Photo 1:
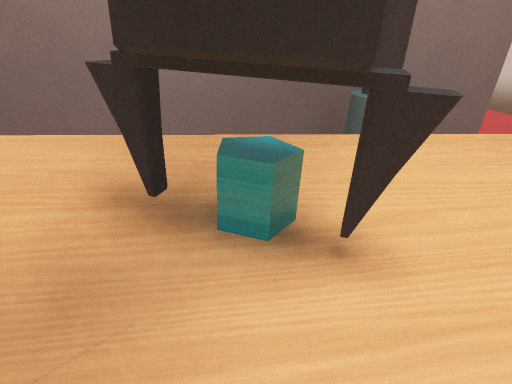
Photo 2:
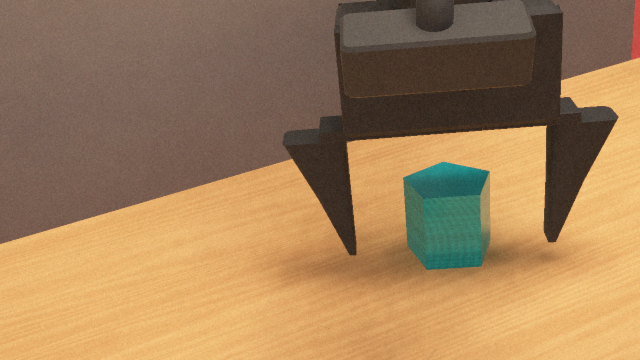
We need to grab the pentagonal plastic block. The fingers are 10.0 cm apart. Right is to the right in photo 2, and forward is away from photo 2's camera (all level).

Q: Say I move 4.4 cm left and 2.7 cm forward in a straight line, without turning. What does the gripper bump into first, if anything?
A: The pentagonal plastic block
